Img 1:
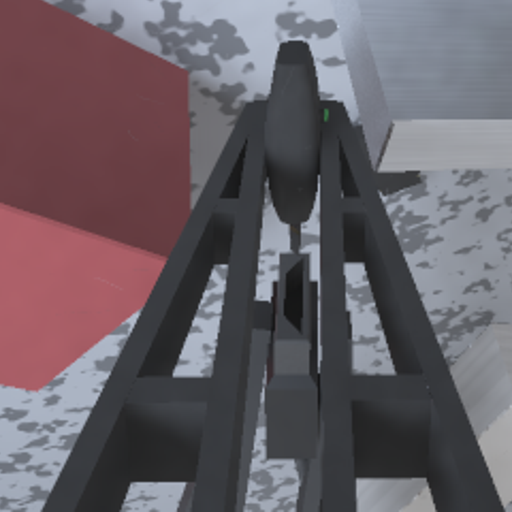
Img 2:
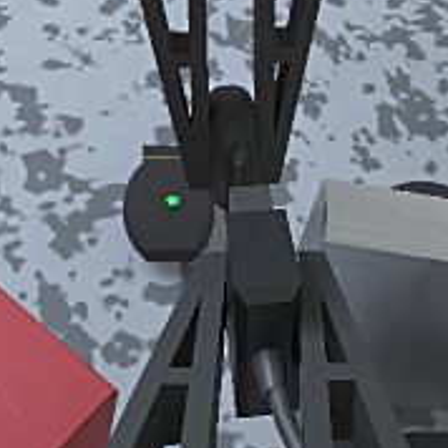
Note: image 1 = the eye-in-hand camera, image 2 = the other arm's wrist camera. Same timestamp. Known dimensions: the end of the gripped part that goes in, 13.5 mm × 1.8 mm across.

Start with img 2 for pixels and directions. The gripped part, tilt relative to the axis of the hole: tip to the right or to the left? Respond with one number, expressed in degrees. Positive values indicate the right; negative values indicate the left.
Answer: 3

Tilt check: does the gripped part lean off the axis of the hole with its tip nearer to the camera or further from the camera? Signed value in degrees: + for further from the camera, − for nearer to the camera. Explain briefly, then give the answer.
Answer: Tip at (243, 189)
30 mm back along its center line: (226, 127)
If it were straight, that would be at (229, 102)
The difference has a component of 23.0 px further from the camera
At about 4.12 px/mm, that's 23.0 / 4.12 = 5.6 mm
Its rear end leans asin(5.6 / 30) = 11° that way, so its tip points nearer to the camera
Answer: -11

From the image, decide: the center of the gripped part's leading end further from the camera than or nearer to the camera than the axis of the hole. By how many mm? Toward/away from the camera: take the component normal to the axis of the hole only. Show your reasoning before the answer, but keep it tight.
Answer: Img 2: tip at (243, 189), hole at (249, 236)
Img 1: tip at (295, 235), hole at (293, 293)
Let g be the gap along the axis, d the offset away from img 2's camera, and s the offset to the right in img 2
s ≈ 0.3 mm
In img 2 it looks 8.1 mm out along the axis: 0.63 g - 0.77 d = 8.1
In img 1 it looks 9.1 mm out along the axis: 0.71 g + 0.7 d - 0.11 s = 9.1
Solving: g = 12.9 mm, d = 0.0 mm
Answer: 0.0 mm

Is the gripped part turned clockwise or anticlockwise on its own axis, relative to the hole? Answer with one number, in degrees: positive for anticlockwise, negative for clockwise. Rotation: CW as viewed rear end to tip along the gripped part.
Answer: 0

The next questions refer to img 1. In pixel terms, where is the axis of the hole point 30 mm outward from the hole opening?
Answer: (294, 153)

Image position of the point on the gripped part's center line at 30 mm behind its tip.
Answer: (293, 73)

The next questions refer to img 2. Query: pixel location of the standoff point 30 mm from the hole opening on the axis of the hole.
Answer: (233, 136)

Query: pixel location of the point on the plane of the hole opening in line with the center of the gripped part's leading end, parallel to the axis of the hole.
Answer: (251, 236)

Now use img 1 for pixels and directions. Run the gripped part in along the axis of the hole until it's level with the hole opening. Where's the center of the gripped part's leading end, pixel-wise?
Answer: (295, 293)

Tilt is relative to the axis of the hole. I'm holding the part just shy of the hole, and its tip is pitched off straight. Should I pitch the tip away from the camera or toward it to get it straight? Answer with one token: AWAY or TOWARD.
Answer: AWAY
